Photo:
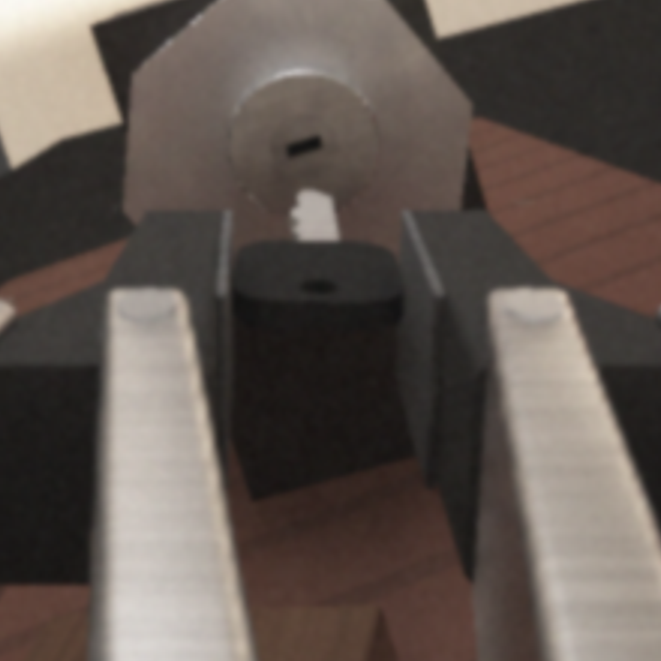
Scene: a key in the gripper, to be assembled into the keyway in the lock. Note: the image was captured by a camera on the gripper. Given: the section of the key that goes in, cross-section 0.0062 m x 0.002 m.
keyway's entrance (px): [304, 146]
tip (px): [308, 197]
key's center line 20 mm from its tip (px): [313, 245]

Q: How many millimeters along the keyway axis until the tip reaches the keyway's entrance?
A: Hard to tell when looking along the axis: probably 22 to 40 mm. A side view would settle it.
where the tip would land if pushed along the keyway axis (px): [303, 142]
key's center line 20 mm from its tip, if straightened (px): [313, 245]

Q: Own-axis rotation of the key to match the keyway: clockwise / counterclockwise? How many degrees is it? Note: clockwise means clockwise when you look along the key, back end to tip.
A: 18 degrees counterclockwise

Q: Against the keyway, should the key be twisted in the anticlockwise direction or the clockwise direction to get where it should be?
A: anticlockwise

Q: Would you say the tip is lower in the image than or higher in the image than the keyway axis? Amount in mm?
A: 1 mm higher

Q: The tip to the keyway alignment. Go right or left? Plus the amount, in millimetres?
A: 0 mm

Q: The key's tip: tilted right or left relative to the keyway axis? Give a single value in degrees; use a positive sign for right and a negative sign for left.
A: 0
